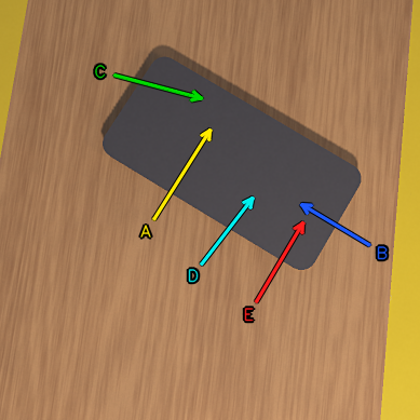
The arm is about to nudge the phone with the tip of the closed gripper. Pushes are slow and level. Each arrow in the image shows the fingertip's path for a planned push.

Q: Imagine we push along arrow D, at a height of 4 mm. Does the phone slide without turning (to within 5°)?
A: No.
